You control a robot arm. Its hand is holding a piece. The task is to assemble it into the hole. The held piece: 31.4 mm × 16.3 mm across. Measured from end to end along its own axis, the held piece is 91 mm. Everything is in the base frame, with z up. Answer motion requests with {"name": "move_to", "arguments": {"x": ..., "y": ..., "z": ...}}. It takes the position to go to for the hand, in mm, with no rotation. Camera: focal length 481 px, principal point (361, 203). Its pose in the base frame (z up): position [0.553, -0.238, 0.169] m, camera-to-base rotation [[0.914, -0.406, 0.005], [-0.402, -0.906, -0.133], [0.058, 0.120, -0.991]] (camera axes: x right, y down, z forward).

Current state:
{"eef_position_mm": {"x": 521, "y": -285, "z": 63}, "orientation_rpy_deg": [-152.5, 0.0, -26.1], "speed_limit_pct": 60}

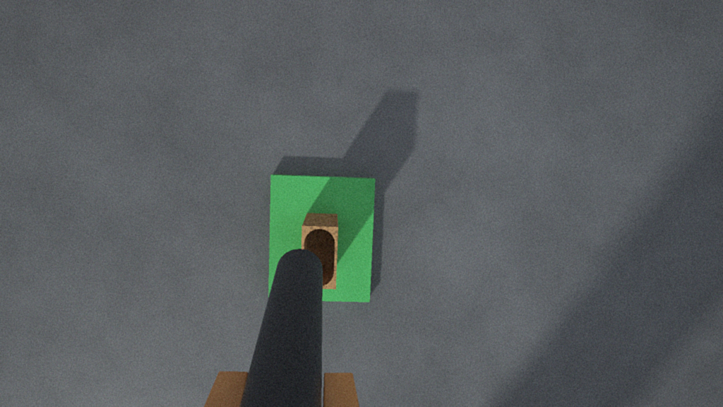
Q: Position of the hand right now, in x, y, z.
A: {"x": 521, "y": -285, "z": 63}
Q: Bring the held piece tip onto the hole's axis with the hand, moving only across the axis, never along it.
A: {"name": "move_to", "arguments": {"x": 522, "y": -295, "z": 63}}
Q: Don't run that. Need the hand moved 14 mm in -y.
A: {"name": "move_to", "arguments": {"x": 521, "y": -299, "z": 63}}
